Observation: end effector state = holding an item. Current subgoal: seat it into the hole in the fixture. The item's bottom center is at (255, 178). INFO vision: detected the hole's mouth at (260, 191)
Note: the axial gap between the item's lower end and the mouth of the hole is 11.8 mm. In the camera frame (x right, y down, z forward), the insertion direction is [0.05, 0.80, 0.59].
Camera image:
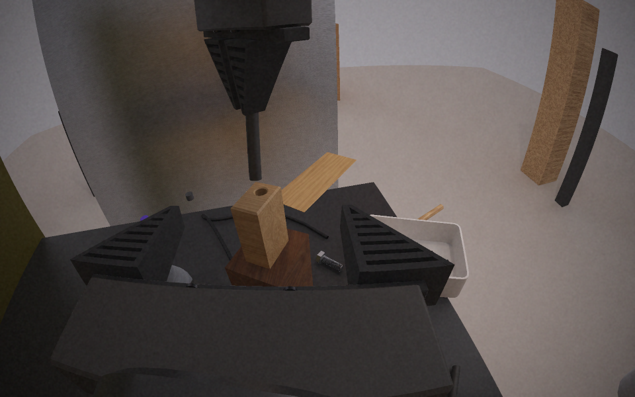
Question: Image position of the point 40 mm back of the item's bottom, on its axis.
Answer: (252, 122)

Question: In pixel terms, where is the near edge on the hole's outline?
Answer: (261, 194)

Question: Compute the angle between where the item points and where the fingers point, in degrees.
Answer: 12°

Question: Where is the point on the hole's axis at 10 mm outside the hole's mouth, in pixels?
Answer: (258, 179)

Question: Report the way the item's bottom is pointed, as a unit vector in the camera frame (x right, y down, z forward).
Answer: [-0.01, 0.92, 0.40]

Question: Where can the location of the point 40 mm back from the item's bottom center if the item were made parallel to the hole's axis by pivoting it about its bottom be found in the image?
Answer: (246, 126)

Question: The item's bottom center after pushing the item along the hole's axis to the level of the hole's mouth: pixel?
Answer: (258, 192)

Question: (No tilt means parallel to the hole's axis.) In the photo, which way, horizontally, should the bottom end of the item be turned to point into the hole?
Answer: Right

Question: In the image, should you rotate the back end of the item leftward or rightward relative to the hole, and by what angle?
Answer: Leftward, 6°

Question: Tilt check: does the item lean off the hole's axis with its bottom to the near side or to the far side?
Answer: Near side

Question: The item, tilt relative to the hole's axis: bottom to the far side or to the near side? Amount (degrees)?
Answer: Near side, 12°
